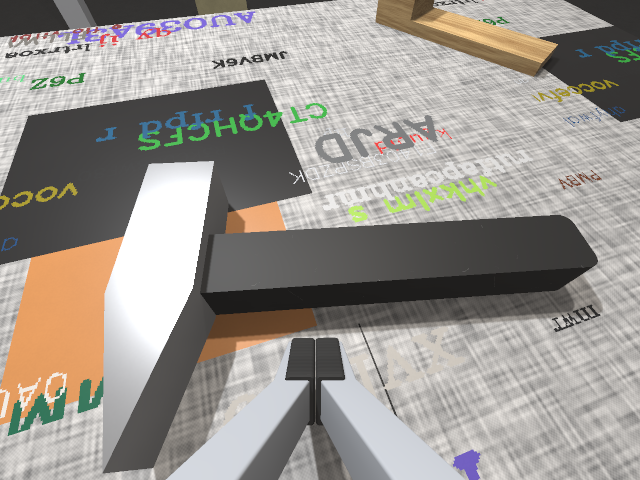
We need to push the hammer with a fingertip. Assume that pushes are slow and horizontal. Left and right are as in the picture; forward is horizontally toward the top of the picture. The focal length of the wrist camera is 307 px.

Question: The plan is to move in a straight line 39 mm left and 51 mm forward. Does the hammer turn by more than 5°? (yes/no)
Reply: yes
